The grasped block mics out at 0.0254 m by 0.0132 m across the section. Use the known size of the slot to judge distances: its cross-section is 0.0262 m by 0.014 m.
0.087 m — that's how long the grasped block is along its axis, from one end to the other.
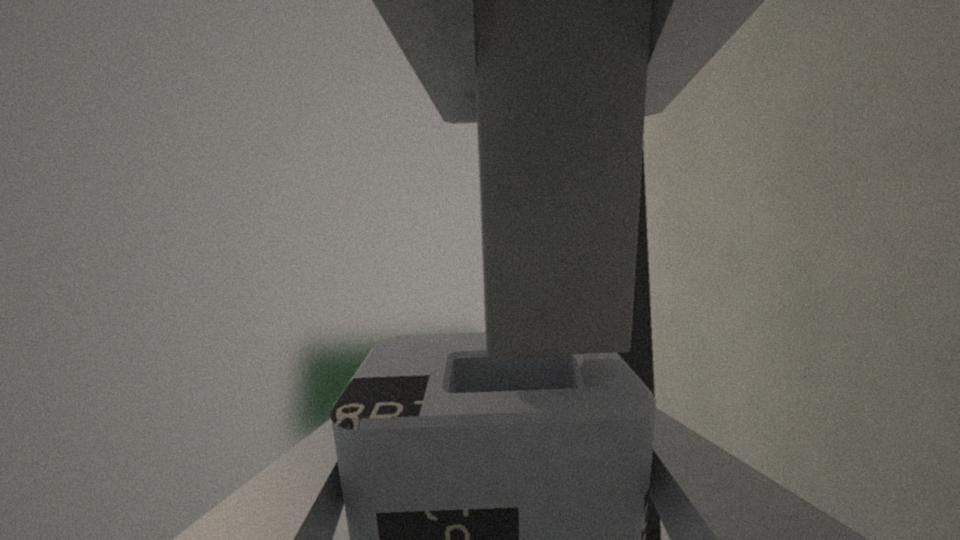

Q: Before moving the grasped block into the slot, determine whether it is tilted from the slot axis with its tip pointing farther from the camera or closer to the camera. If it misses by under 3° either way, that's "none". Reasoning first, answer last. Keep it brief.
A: If it were straight, the grasped block would be seen about 66° from end-on
It's seen about 66° from end-on
Its rear end leans 66 - 66 = 0°
So: none
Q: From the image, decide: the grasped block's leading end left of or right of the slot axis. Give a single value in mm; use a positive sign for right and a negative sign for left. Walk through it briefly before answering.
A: Tip at (551, 339), slot at (516, 367)
Gap along the axis ≈ 5.7 mm
Pushed straight in, it lands at (550, 366)
Its miss has a component of 34.6 px right
Scale that way ≈ 5.11 px/mm
Offset = 34.6 / 5.11 = 6.8 mm
So: 6.8
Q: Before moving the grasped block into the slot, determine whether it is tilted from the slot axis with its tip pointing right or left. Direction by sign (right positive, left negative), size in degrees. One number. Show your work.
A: Tip at (551, 339)
50 mm back along its center line: (553, 52)
If it were straight, that would be at (553, 52)
The difference has a component of 0.0 px left
At about 6.35 px/mm, that's 0.0 / 6.35 = 0.0 mm
Its rear end leans asin(0.0 / 50) = 0° that way
So: 0
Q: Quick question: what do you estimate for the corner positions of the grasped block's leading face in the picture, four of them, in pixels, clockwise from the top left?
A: (485, 329), (604, 324), (631, 352), (486, 358)
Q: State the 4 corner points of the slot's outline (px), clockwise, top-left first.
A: (453, 353), (572, 349), (594, 384), (447, 389)
